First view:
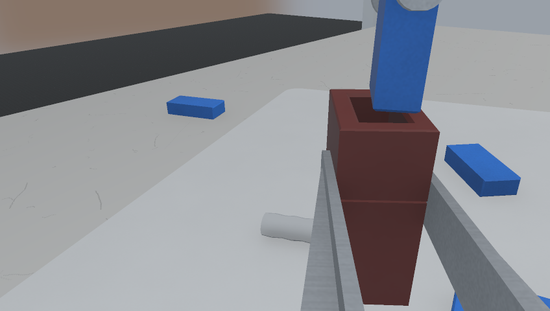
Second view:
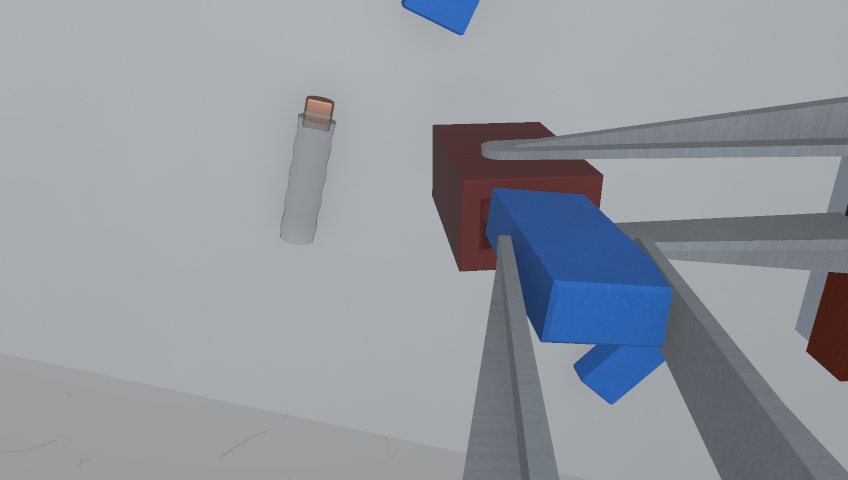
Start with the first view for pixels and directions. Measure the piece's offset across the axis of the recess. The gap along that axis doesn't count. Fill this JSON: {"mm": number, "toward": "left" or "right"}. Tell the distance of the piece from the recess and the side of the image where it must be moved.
{"mm": 3.5, "toward": "left"}
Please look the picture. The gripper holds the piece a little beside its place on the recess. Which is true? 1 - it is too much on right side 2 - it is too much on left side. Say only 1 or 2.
1
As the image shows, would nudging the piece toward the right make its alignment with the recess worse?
Yes
